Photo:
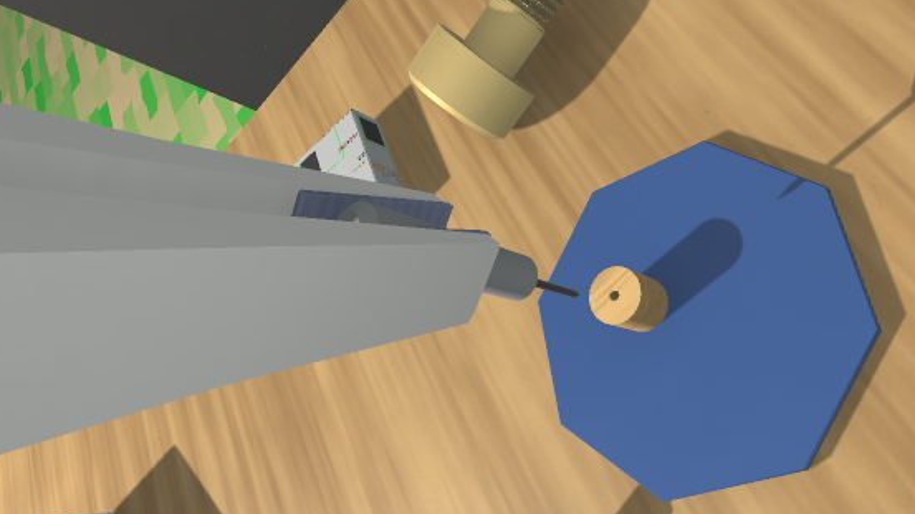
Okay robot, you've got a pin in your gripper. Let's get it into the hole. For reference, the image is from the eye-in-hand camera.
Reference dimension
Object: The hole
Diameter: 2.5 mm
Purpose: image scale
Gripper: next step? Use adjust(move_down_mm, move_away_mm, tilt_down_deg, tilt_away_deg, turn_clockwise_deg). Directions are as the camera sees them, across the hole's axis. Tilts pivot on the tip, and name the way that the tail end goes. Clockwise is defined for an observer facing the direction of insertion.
adjust(-2.7, -0.9, 0, 0, 0)

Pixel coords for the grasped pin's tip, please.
[579, 295]

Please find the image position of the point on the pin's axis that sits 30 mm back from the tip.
[502, 273]

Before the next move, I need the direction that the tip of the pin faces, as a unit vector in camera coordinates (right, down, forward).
[0.51, 0.21, 0.84]

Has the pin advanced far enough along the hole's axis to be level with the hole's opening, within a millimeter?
No

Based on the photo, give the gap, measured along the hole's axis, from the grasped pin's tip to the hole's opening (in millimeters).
14 mm

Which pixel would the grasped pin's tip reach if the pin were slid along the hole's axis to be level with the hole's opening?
[608, 304]
